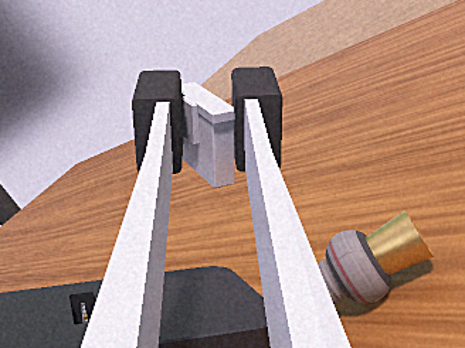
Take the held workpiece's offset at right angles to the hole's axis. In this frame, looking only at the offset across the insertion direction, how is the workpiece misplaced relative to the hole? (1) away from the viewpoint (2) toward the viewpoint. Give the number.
1
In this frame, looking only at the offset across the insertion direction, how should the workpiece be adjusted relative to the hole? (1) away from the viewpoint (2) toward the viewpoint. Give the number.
2
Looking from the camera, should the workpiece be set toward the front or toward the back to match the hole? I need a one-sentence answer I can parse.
It should be set toward the front.
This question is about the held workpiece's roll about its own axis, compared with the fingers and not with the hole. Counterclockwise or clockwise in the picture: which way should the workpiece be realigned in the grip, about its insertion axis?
clockwise
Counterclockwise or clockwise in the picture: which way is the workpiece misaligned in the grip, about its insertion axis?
counterclockwise
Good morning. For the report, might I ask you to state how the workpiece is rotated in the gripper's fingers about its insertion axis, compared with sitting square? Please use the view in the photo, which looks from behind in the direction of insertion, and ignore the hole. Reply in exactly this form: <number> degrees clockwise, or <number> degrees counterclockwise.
25 degrees counterclockwise
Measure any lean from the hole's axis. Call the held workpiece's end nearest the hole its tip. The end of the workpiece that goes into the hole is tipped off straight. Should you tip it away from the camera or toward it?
toward
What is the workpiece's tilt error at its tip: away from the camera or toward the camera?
The tip is off by 19° away from the camera.
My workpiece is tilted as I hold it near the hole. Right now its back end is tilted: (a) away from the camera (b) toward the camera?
b
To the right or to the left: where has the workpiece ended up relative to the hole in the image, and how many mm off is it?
To the right, 30 mm
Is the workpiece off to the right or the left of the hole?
It's off to the right.
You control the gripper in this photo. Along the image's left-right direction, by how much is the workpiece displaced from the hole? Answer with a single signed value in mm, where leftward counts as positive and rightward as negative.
-30 mm
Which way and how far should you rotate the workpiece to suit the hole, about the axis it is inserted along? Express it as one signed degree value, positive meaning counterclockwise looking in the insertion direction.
-10°
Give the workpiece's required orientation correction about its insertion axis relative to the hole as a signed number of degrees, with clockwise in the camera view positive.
10°
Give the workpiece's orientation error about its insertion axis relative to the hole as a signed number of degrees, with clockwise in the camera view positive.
-10°
